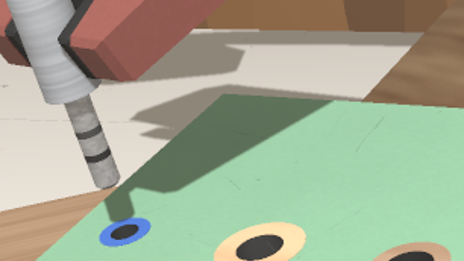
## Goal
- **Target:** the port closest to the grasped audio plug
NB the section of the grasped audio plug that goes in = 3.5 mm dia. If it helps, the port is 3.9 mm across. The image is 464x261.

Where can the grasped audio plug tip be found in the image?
(109, 184)
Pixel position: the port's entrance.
(124, 232)
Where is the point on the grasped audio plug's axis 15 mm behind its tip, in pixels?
(70, 83)
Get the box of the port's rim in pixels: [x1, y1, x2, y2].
[110, 224, 139, 240]
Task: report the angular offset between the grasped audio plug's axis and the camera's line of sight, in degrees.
68
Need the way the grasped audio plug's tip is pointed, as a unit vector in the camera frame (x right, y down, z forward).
[0.34, 0.88, 0.34]
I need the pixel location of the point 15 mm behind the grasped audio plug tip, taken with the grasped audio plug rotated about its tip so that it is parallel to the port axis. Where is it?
(76, 83)
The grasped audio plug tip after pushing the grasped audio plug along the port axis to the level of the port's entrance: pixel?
(124, 232)
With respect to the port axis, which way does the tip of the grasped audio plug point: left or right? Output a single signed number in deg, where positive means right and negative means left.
+3
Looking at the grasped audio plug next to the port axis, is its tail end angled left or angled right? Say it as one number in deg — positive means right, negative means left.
-3
